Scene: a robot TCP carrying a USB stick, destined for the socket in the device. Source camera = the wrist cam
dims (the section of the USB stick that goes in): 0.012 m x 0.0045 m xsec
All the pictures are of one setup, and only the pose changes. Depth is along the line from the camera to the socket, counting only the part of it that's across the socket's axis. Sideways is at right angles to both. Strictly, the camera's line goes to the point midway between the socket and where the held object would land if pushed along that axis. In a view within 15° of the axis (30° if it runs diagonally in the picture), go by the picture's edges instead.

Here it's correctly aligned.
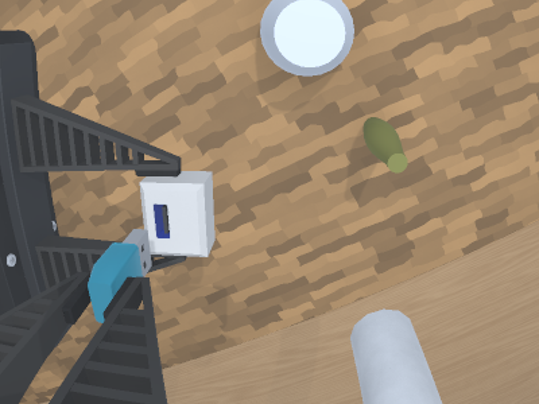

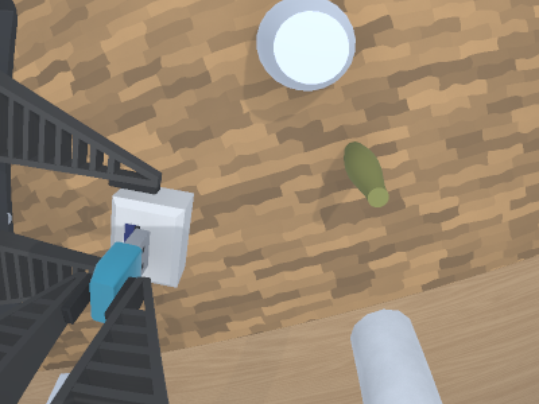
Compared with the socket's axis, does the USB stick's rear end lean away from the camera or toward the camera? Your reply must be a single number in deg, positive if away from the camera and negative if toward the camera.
1.8
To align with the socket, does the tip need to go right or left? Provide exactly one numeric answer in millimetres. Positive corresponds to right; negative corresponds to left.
-3.3
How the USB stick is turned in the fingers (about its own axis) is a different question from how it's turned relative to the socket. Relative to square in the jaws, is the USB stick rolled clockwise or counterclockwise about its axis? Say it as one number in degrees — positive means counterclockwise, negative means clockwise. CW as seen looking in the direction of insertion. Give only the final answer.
-10.2
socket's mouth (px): [131, 243]
